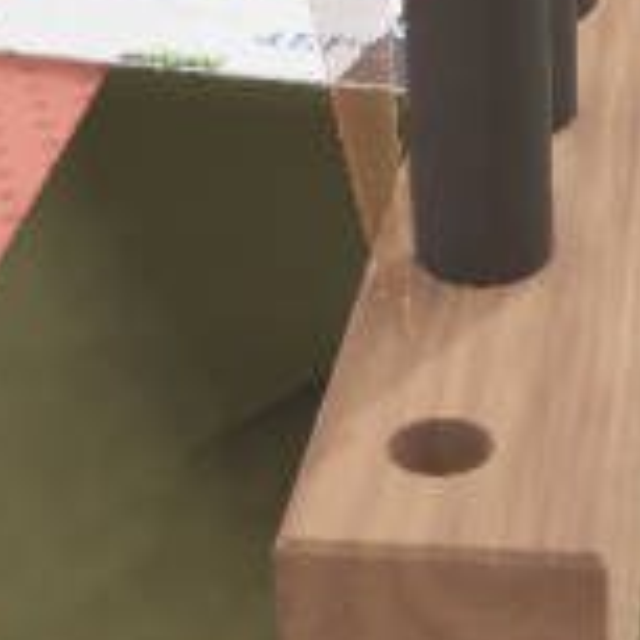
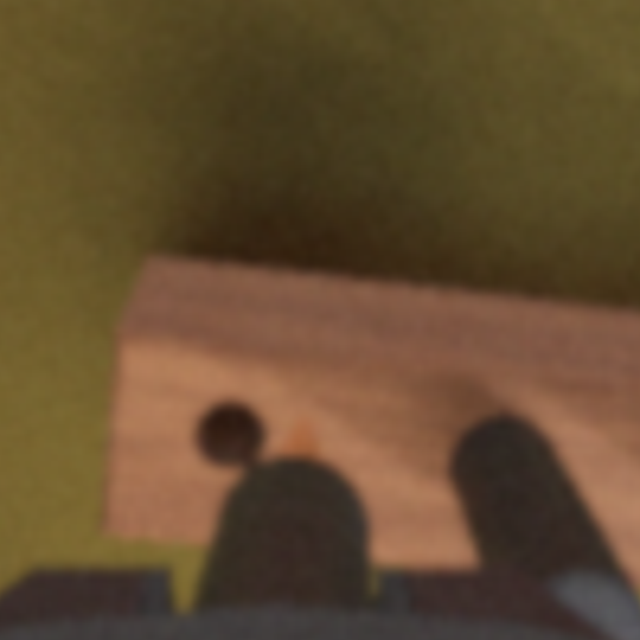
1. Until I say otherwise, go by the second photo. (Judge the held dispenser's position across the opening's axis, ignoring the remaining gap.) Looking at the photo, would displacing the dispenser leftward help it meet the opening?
Yes
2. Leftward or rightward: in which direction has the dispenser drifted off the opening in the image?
Rightward
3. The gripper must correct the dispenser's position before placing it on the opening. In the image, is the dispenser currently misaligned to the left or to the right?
To the right
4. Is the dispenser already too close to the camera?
Yes
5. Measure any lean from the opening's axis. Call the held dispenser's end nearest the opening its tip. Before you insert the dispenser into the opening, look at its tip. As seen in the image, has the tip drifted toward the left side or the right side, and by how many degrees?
The right side, 2 degrees
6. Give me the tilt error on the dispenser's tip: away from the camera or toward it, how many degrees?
Away from the camera, 5°
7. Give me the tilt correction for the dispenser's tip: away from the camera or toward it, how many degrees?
Toward the camera, 5°
